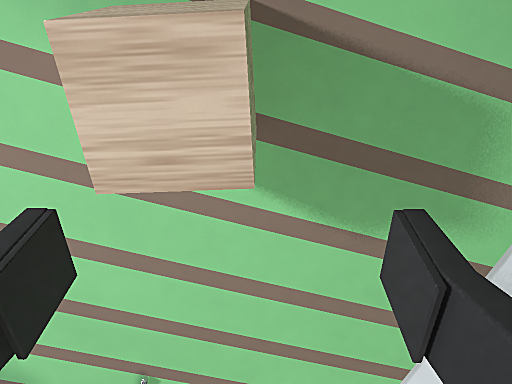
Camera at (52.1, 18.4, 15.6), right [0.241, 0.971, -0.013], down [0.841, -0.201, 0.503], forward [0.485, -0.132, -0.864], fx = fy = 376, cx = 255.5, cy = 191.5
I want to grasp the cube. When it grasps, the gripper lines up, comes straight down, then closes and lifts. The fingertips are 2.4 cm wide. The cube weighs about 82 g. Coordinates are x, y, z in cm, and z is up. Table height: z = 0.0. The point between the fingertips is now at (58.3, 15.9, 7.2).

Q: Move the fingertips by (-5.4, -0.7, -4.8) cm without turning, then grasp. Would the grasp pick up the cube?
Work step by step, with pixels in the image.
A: Open fingertips: (34, 28) and (309, 26)
Their height above the table: 2.3 cm
Way in: clear.
The fingers overlap it by 2.8 cm from their tips.
Width at the pads: 5.2 cm
Once gripped, the pads press on it head-on.
Weight: about 82 g
Center of mass: (177, 90), 2.1 cm horizontally from the middle of where it's gripped
The pads can hold that.
Answer: Yes

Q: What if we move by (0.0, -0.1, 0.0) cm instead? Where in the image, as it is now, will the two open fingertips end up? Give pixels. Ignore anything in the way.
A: (63, 244) and (380, 245)

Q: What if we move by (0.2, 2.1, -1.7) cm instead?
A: (154, 202) and (438, 203)
